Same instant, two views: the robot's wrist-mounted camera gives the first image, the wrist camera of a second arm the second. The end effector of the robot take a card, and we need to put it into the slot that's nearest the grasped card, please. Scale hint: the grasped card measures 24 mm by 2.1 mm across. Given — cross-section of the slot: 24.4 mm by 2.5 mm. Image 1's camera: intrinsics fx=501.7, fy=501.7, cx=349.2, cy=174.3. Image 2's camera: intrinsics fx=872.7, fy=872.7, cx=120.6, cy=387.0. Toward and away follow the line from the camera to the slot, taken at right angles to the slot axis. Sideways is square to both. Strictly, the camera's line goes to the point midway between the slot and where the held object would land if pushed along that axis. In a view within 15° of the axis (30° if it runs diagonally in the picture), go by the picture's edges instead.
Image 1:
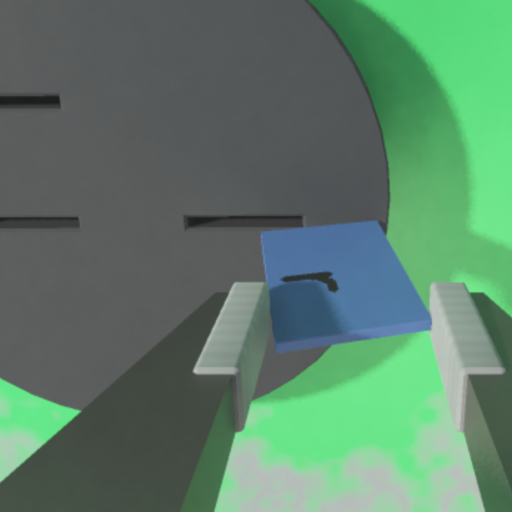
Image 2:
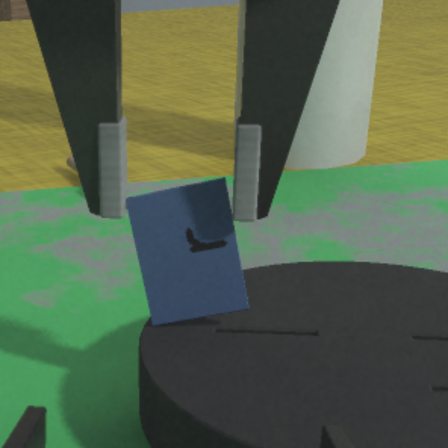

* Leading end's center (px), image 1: (320, 229)
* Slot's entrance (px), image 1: (244, 222)
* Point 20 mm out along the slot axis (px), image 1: (221, 264)
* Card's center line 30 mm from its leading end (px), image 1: (353, 327)
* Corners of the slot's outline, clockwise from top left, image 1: (186, 217), (302, 217), (302, 228), (187, 228)
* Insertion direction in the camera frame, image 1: [0.00, -0.27, 0.96]
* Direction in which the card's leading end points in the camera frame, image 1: [-0.22, -0.40, 0.89]
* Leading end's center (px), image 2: (200, 316)
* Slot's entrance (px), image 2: (265, 330)
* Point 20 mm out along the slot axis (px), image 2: (270, 253)
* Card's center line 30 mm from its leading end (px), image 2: (176, 196)
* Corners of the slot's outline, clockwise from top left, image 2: (215, 326), (315, 330), (316, 334), (215, 330)
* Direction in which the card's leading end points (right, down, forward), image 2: [0.22, 0.92, 0.31]
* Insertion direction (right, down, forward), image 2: [0.02, 0.87, 0.48]
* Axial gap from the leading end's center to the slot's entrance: 2.9 mm
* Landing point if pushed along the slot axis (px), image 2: (200, 327)
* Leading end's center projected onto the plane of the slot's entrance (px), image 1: (320, 224)
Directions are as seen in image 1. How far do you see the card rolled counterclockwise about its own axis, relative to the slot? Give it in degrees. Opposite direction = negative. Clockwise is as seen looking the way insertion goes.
-0.3
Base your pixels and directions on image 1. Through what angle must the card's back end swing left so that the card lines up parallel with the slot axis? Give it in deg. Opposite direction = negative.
15.0
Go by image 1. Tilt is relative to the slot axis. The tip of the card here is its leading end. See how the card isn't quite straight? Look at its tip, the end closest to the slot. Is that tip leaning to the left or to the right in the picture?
Left
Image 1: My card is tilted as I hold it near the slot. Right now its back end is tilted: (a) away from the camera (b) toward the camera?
a
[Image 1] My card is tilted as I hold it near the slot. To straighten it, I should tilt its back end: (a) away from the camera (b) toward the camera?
b
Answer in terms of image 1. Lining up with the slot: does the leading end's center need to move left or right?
Left
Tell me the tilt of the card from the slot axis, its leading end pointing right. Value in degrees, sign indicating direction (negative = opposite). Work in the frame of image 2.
12.8
